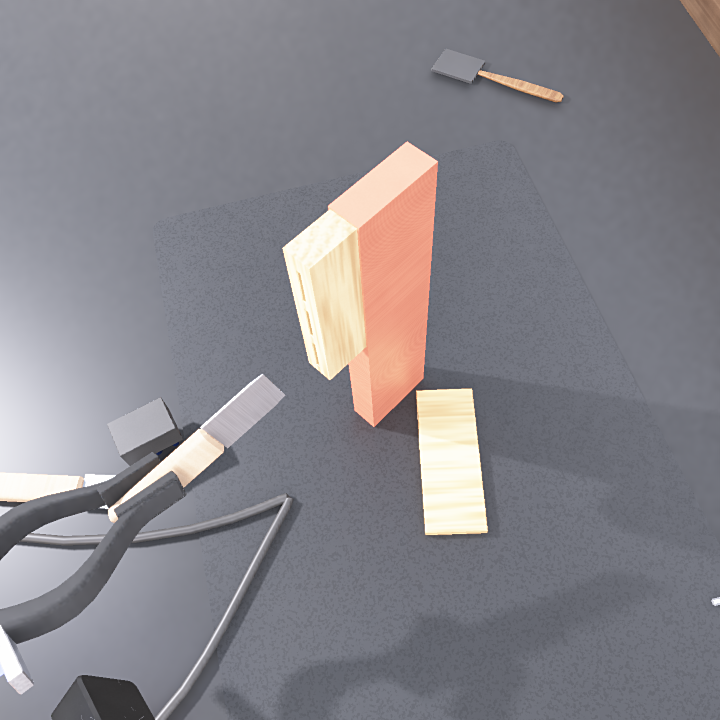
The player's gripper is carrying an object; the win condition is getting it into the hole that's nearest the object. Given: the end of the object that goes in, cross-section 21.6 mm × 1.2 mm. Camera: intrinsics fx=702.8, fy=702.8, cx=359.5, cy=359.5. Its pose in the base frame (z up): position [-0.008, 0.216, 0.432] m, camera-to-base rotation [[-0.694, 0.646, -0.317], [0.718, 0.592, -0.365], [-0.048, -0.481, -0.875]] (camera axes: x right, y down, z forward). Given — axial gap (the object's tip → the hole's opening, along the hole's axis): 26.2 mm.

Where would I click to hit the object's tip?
[274, 384]
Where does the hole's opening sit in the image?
[315, 354]
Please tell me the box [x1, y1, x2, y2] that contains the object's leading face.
[263, 373, 285, 394]
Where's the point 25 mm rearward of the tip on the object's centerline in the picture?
[236, 418]
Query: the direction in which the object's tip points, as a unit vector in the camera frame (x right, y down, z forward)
[0.75, -0.67, 0.02]
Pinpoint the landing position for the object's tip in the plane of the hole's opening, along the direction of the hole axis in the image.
[312, 350]
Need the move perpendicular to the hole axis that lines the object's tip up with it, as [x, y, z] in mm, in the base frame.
[0.0, 1.9, -2.2]
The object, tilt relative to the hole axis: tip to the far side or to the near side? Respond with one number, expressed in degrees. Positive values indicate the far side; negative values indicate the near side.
-17
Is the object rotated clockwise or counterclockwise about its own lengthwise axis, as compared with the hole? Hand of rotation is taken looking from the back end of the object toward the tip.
counterclockwise
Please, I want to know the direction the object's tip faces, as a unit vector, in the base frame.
[-0.96, 0.13, 0.26]
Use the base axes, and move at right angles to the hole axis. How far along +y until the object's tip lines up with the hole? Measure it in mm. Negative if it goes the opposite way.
1.9
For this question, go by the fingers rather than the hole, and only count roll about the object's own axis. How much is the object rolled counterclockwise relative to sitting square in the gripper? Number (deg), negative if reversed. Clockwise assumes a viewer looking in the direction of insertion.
-2
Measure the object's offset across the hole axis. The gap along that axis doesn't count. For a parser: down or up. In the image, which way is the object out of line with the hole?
up
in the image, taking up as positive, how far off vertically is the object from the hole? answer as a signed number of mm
+2.7 mm
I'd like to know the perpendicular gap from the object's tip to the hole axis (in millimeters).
2.9
